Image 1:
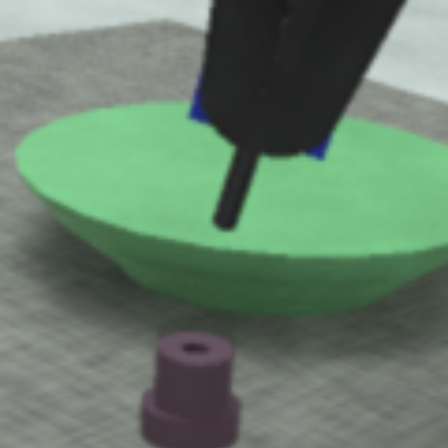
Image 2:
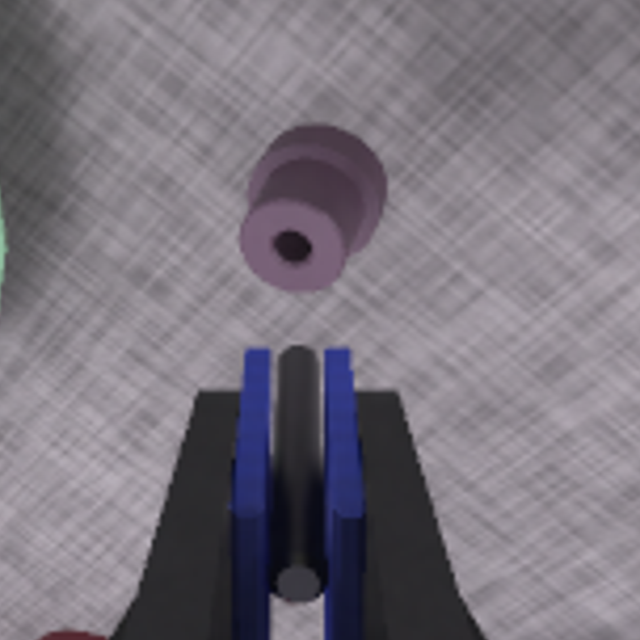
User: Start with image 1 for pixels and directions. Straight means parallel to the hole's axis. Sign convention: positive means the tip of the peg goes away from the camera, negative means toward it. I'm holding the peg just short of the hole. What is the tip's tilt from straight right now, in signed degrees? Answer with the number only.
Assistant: 16
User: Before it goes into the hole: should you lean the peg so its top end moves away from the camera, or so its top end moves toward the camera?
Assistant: away
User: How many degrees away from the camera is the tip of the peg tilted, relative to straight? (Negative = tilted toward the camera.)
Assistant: 16°
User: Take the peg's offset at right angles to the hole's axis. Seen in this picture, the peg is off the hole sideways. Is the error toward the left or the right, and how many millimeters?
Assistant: Toward the right, 3.1 mm
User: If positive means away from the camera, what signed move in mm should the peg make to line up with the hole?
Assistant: +7.7 mm
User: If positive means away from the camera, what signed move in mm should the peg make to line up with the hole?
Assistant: +7.7 mm
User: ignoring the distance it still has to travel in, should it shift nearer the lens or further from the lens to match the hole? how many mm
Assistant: further from the lens, 7.7 mm
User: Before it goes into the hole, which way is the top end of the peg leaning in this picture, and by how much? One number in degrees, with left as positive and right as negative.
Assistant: -11°
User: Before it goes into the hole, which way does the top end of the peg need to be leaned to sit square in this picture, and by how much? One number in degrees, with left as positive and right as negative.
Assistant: 11°
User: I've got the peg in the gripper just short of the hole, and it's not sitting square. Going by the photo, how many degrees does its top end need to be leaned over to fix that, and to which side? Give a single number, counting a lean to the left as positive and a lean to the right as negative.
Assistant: 11°
